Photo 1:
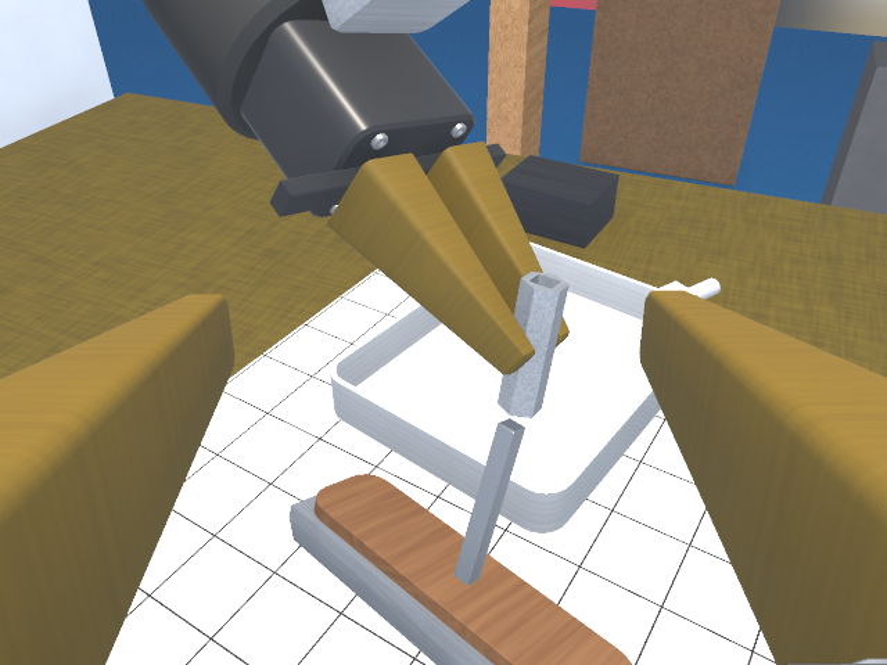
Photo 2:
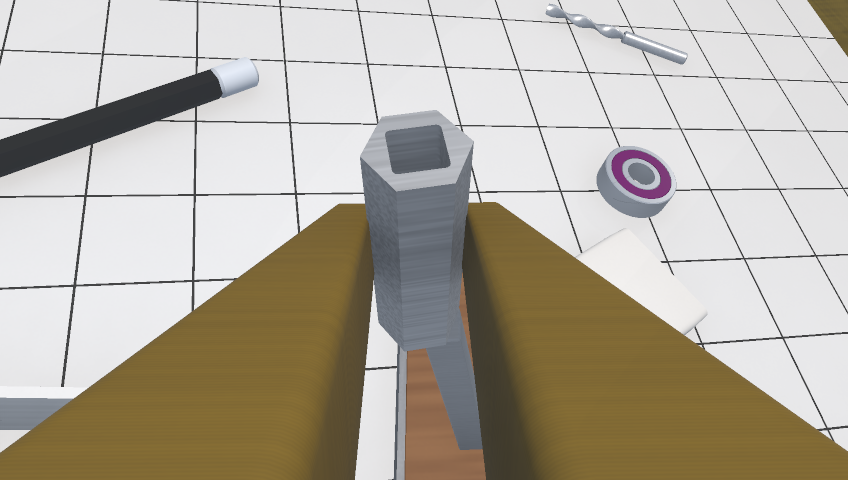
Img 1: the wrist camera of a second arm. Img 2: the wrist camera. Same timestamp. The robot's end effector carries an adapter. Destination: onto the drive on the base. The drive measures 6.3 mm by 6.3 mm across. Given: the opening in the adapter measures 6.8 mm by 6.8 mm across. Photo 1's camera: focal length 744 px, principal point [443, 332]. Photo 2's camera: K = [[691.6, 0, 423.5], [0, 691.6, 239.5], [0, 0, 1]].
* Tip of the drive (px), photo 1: [511, 424]
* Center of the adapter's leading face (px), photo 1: [519, 406]
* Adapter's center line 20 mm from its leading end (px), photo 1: [531, 348]
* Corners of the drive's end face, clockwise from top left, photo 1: [497, 422], [509, 417], [526, 427], [514, 432]
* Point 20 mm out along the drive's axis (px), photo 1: [529, 364]
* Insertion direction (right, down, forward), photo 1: [-0.23, 0.91, 0.36]
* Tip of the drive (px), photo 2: [441, 324]
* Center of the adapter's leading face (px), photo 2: [418, 317]
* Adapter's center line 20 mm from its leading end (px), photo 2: [418, 249]
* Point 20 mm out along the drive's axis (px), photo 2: [424, 260]
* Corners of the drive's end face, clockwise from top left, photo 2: [423, 309], [459, 306], [460, 340], [422, 342]
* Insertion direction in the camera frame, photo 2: [0.15, 0.57, 0.81]
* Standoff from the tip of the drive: 5 mm
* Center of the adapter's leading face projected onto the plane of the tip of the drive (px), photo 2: [423, 330]
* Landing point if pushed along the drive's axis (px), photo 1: [515, 420]
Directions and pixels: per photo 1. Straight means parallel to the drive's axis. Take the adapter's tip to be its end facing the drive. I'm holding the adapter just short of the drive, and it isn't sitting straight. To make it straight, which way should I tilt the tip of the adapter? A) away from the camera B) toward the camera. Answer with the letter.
B
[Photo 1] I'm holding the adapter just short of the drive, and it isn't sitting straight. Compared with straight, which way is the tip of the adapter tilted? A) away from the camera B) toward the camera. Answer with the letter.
A
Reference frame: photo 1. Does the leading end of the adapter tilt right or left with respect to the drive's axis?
Right
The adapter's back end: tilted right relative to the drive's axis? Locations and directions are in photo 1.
No
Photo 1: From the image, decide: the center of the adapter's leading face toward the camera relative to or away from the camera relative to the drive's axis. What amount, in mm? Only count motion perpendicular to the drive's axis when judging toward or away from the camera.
Away, 3 mm
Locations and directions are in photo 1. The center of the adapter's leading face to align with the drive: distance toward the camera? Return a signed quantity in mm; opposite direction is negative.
+3
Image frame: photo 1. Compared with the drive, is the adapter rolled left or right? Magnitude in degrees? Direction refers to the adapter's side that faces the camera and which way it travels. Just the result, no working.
Right, 10 degrees
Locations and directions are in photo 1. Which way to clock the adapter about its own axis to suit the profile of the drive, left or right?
Left
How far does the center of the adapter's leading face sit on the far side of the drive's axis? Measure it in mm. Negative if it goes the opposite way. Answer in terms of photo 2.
0
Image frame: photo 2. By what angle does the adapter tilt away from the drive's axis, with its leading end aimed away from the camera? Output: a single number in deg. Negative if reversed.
+2
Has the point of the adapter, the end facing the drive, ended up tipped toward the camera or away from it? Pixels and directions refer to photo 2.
Away from it
